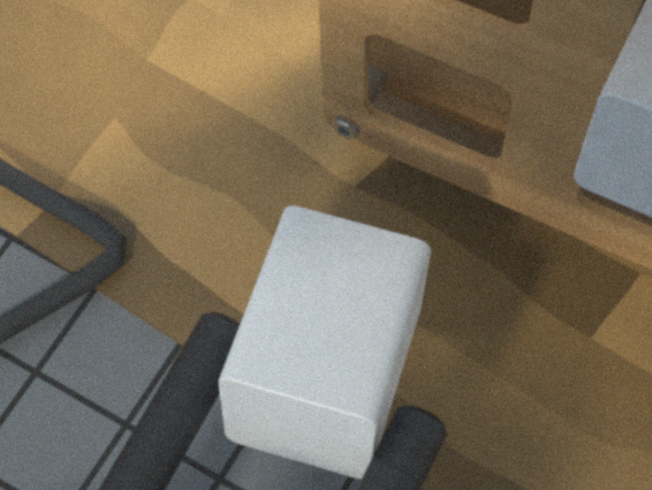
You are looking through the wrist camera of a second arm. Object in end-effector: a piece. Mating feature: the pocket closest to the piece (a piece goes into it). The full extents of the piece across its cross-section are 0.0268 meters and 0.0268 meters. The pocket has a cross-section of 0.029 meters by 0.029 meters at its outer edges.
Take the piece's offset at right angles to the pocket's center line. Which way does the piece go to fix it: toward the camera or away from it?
Toward the camera, 7.5 mm.
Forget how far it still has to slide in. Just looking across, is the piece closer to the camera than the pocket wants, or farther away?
farther away
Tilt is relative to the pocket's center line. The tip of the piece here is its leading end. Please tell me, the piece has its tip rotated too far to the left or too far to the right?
Too far to the left.
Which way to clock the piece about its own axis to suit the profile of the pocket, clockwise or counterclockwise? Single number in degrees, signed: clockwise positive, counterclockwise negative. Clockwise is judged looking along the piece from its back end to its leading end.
0.0
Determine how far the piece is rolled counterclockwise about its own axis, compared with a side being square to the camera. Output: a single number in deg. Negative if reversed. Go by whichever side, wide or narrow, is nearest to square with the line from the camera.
+7.3
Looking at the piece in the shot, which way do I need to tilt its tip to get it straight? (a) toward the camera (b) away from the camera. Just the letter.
a
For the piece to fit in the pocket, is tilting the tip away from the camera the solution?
No
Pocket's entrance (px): (434, 103)
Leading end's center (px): (354, 261)
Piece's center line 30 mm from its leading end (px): (305, 405)
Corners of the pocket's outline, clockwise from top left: (364, 29), (514, 91), (497, 171), (363, 113)
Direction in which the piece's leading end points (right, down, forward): [0.29, -0.83, 0.49]
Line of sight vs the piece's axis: 60.2 degrees
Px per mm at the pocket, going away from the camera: 2.7
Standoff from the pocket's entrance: 32.2 mm
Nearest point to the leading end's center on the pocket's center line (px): (356, 243)
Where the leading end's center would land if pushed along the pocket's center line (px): (430, 123)
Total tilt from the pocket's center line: 11.9 degrees
